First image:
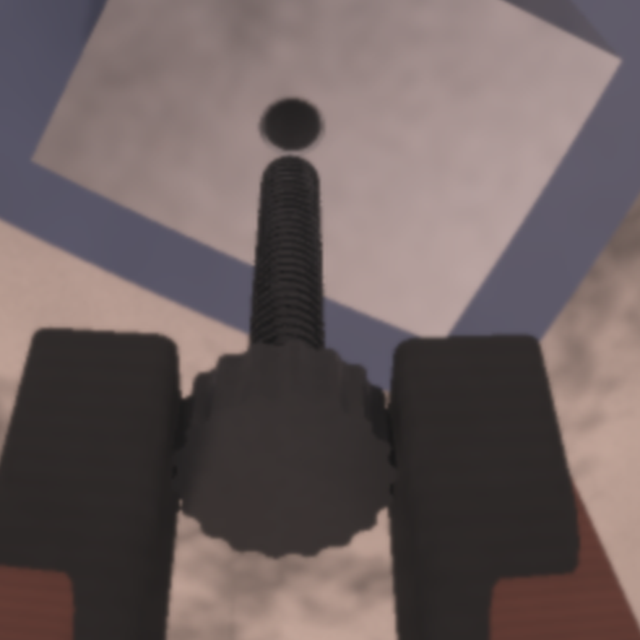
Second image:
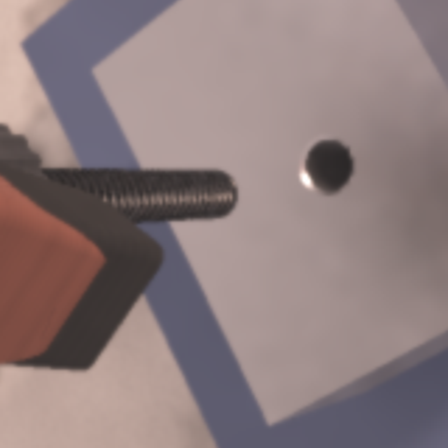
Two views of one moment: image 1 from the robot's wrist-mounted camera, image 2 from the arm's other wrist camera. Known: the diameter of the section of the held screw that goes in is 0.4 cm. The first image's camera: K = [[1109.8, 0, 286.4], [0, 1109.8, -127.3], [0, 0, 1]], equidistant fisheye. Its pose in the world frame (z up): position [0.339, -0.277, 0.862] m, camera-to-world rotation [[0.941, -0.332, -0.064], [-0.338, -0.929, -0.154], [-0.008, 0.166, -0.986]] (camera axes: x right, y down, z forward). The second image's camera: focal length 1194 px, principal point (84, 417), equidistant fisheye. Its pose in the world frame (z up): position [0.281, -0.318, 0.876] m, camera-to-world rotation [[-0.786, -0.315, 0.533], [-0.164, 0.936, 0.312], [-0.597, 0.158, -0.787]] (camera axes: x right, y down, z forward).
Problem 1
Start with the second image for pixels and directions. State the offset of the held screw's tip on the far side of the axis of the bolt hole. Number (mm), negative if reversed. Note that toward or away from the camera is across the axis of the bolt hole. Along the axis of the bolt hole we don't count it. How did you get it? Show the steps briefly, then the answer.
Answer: The second image: tip at (217, 194), bolt hole at (327, 165)
The first image: tip at (290, 180), bolt hole at (292, 126)
Let g be the gap along the axis, d the offset away from the second image's camera, and s the offset downward in the second image
s ≈ 2.7 mm
In the second image it looks 8.4 mm out along the axis: 0.42 g + 0.91 d - 0.03 s = 8.4
In the first image it looks 3.6 mm out along the axis: 0.39 g - 0.48 d - 0.79 s = 3.6
Solving: g = 16.7 mm, d = 1.6 mm
=> 1.6
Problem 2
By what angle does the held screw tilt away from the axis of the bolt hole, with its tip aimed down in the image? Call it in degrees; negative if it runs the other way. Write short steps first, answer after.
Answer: Tip at (217, 194)
10 mm back along its center line: (146, 195)
If it were straight, that would be at (147, 194)
The difference has a component of 1.3 px down in the image
At about 13.95 px/mm, that's 1.3 / 13.95 = 0.1 mm
Its rear end leans asin(0.1 / 10) = 1° that way, so its tip points up in the image
=> -1
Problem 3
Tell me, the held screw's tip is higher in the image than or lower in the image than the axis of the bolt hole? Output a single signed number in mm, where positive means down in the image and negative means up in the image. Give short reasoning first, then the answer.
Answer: Tip at (217, 194), bolt hole at (327, 165)
Gap along the axis ≈ 16.8 mm
Pushed straight in, it lands at (311, 194)
Its miss has a component of 29.7 px down in the image
Scale that way ≈ 11.06 px/mm
Offset = 29.7 / 11.06 = 2.7 mm
=> 2.7
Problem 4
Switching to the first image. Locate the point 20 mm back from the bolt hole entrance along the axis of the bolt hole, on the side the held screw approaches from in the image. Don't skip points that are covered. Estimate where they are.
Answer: (291, 242)
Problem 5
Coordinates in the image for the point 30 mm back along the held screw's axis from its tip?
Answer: (283, 465)
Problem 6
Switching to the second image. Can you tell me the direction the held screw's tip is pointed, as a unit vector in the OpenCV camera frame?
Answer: [0.60, -0.17, 0.78]
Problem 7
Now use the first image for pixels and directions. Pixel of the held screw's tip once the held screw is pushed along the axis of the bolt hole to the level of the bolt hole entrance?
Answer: (291, 92)
